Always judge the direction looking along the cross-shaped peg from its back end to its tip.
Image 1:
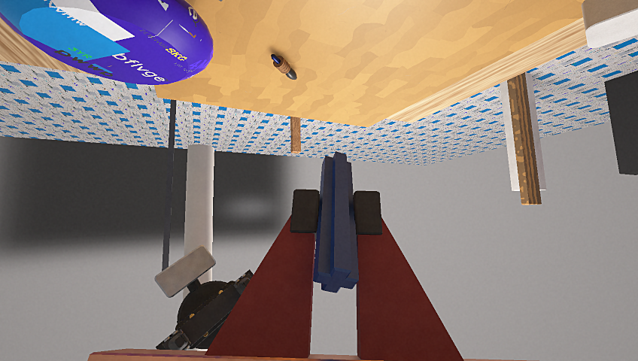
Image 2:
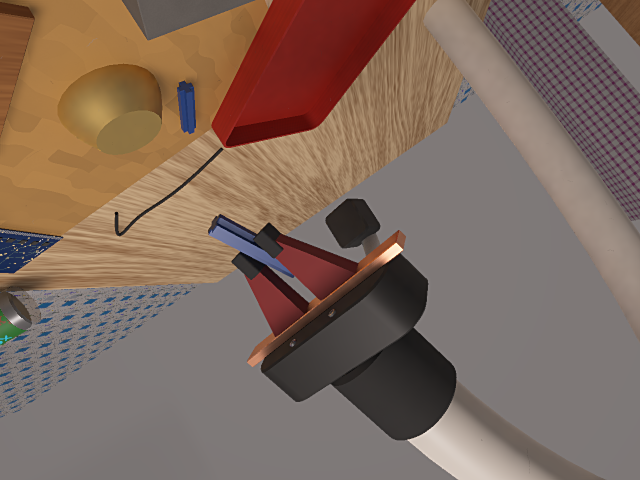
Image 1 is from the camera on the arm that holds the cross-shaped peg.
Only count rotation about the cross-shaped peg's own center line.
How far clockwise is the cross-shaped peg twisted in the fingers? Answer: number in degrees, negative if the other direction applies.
+16.8
